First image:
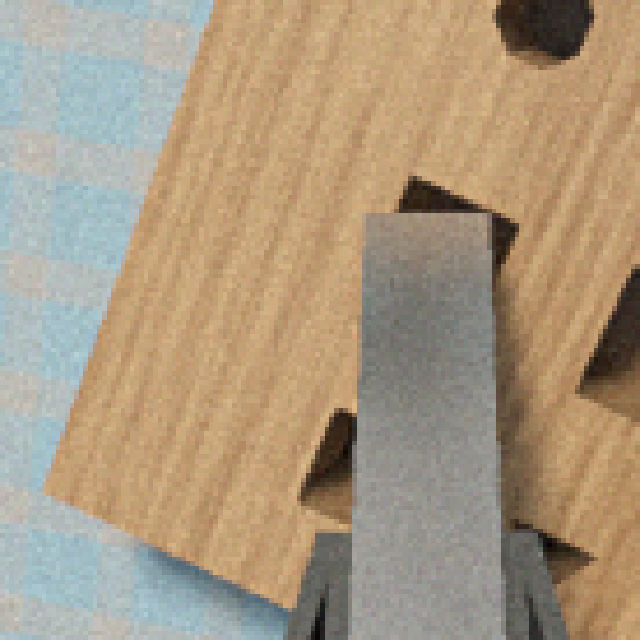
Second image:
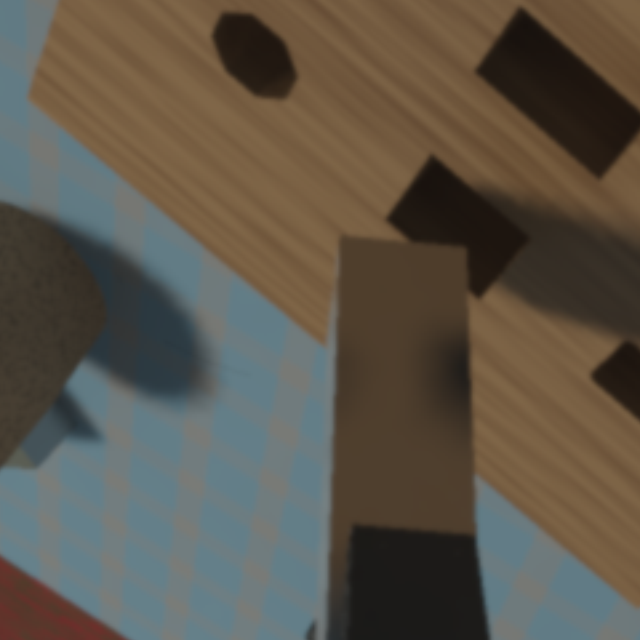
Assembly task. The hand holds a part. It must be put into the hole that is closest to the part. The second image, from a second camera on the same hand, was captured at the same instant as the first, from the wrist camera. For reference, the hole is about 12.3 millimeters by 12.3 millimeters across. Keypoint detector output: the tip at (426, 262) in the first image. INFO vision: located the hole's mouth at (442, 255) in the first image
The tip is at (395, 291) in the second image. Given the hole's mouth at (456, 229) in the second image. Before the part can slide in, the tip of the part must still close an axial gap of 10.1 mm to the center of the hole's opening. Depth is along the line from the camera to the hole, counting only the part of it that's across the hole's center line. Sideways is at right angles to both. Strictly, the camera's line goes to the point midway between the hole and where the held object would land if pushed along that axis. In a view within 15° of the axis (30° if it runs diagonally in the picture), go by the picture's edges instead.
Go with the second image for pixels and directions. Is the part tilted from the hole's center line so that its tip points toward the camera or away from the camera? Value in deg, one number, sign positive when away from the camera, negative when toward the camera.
22

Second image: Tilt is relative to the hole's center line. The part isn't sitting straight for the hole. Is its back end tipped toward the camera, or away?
Toward
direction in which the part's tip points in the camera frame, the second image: [0.00, -0.77, 0.64]
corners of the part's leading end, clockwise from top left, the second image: (339, 234), (466, 247), (448, 345), (327, 333)
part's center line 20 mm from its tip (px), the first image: (426, 406)
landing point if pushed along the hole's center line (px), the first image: (444, 248)
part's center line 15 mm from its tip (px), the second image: (395, 400)
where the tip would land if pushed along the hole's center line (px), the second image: (450, 225)

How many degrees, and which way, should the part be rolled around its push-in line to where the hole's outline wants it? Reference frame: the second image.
20° clockwise.

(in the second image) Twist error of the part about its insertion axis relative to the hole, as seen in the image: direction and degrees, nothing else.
counterclockwise 20°
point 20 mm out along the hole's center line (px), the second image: (344, 364)
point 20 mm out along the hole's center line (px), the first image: (405, 284)

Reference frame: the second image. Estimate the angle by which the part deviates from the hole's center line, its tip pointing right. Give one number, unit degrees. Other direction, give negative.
-24

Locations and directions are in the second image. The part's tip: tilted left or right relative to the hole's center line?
left
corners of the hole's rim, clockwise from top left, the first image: (411, 173), (522, 224), (473, 335), (365, 285)

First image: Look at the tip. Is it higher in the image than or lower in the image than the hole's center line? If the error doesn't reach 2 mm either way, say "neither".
neither

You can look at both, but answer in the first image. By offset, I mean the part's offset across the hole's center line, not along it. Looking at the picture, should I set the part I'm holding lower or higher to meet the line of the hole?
lower
